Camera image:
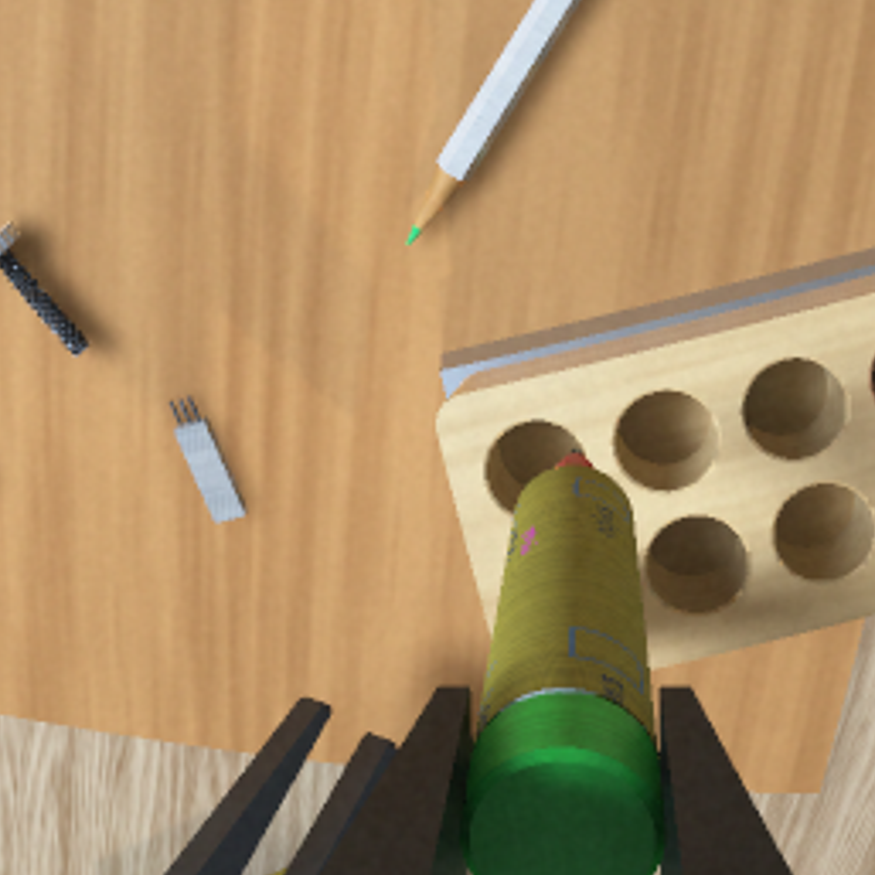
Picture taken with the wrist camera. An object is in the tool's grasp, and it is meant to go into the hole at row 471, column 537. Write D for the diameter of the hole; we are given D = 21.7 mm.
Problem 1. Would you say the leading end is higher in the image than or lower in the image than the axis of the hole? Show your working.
Leading end at (576, 453), hole at (537, 471)
Gap along the axis ≈ 35.4 mm
Pushed straight in, it lands at (582, 422)
Its miss has a component of 50.0 px toward the top of the picture
Scale that way ≈ 4.65 px/mm
Offset = 50.0 / 4.65 = 10.8 mm
Answer: Higher

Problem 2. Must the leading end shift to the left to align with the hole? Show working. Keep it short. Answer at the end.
Leading end at (576, 453), hole at (537, 471)
Gap along the axis ≈ 35.4 mm
Pushed straight in, it lands at (582, 422)
Its miss has a component of 44.8 px to the right
Scale that way ≈ 4.77 px/mm
Offset = 44.8 / 4.77 = 9.4 mm
Answer: Yes

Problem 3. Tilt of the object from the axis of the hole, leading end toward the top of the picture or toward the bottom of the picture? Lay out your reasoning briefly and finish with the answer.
Leading end at (576, 453)
50 mm back along its center line: (573, 532)
If it were straight, that would be at (563, 512)
The difference has a component of 19.6 px toward the bottom of the picture
At about 6.3 px/mm, that's 19.6 / 6.3 = 3.1 mm
Its rear end leans asin(3.1 / 50) = 4° that way, so its leading end points toward the top of the picture
Answer: Up

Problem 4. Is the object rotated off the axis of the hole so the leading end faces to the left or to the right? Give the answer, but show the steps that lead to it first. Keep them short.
Leading end at (576, 453)
50 mm back along its center line: (573, 532)
If it were straight, that would be at (563, 512)
The difference has a component of 9.7 px to the right
At about 6.56 px/mm, that's 9.7 / 6.56 = 1.5 mm
Its rear end leans asin(1.5 / 50) = 2° that way, so its leading end points to the left
Answer: Left
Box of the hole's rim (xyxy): [486, 421, 589, 521]
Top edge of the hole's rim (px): (537, 421)
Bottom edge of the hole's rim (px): (538, 521)
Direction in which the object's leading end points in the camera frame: [0.00, 0.00, 1.00]
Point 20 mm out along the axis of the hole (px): (531, 491)
